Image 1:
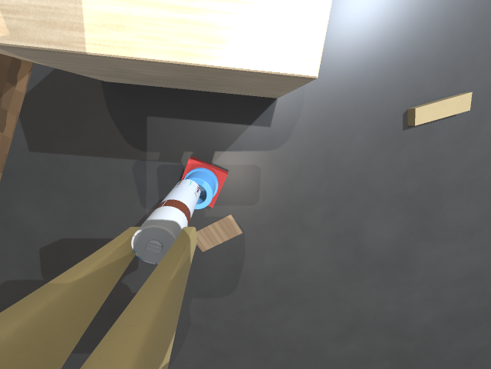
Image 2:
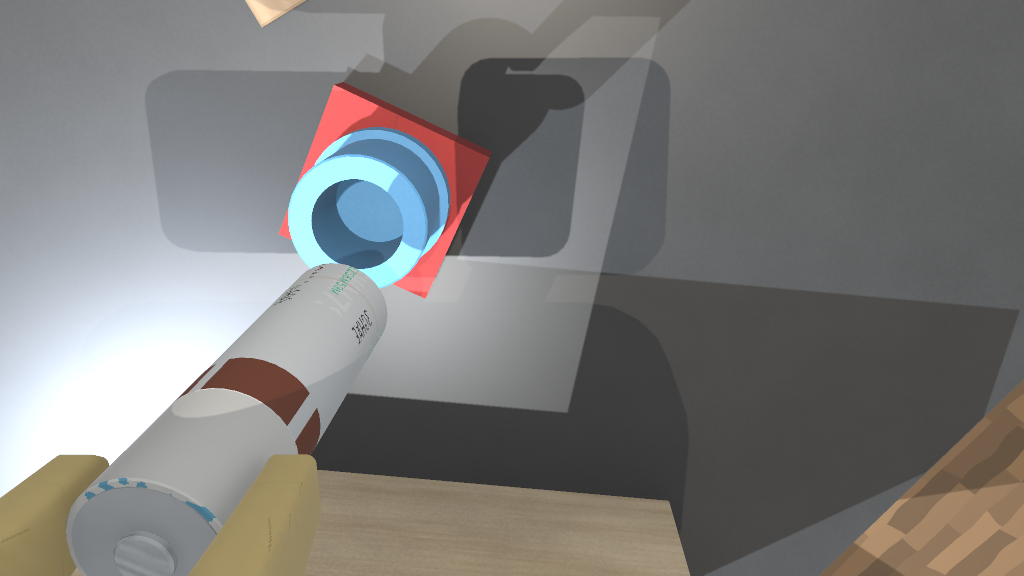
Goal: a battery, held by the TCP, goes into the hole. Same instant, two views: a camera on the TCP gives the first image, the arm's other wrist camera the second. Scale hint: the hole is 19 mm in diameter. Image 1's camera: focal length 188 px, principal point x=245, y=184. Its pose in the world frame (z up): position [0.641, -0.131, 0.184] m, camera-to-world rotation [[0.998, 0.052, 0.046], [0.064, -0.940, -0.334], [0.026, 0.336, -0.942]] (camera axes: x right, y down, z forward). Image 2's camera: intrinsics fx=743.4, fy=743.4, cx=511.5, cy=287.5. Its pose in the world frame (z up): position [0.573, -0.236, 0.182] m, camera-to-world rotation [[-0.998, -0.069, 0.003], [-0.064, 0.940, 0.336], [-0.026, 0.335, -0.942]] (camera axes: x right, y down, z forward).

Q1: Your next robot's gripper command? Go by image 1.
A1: Tilt the battery's tail end 3° left, pivoting on its tip. Shift the battery 10.8 mm toward the bottom of the picture. Then guide it straight in.
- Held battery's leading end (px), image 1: x=187, y=191
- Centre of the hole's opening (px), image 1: x=195, y=194
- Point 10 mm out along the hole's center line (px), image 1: x=192, y=199
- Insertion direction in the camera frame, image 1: [-0.03, -0.34, 0.94]
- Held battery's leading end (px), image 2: x=339, y=309
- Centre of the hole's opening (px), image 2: x=357, y=224
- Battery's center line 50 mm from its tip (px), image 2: x=215, y=468
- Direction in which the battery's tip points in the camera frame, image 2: [0.09, -0.36, 0.93]
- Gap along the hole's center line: 19.9 mm
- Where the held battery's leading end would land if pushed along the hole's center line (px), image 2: x=362, y=274
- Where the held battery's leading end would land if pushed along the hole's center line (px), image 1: x=194, y=182
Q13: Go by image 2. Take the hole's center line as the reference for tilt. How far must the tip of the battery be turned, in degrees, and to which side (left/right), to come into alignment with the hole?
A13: 3 degrees, left
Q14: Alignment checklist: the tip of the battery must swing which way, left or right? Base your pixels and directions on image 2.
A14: left
